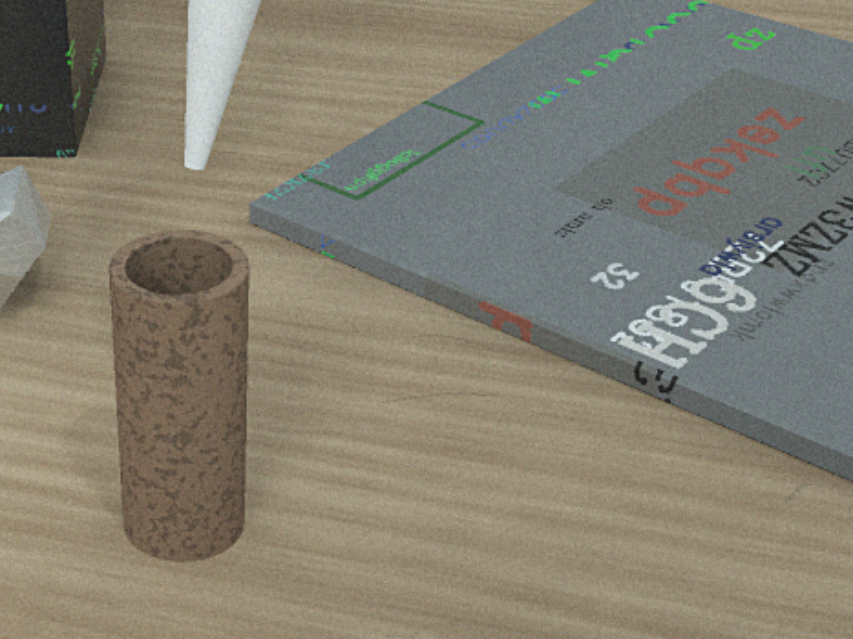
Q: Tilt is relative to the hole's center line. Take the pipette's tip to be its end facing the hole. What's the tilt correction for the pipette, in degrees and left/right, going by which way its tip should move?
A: 11° right
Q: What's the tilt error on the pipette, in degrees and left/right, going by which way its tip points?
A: 11° left
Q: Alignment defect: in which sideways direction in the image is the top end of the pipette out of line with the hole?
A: Right
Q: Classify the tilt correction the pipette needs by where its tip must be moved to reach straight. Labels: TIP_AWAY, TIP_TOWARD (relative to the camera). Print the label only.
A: TIP_AWAY
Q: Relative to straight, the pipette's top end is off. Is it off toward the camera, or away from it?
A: away
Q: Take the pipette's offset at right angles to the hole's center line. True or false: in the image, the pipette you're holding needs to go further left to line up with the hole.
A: True
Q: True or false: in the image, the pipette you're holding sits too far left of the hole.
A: False
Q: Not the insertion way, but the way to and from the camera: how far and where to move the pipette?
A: 10 mm closer to the camera
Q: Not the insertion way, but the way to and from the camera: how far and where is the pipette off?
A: 10 mm too far from the camera
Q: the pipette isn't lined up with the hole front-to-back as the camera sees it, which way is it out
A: back, away from the camera
